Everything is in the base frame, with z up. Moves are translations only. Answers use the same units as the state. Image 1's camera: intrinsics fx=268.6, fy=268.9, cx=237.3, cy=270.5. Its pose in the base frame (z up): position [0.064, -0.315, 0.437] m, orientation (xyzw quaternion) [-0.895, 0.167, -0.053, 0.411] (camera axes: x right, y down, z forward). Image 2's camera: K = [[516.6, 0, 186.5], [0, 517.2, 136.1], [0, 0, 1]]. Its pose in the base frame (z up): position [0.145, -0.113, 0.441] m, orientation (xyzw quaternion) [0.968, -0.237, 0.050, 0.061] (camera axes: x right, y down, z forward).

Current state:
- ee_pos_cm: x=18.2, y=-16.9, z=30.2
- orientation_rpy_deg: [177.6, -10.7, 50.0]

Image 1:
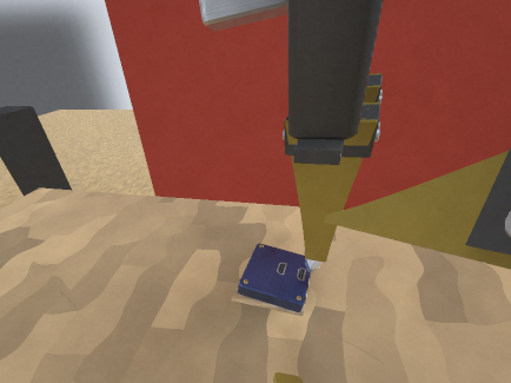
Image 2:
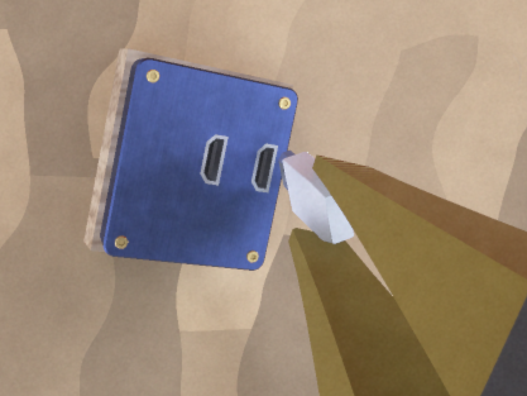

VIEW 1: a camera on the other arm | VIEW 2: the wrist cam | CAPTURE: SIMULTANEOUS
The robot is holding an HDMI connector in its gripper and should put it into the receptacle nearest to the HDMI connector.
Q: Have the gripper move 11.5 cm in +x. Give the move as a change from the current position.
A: x=11.5, y=0.0, z=0.0
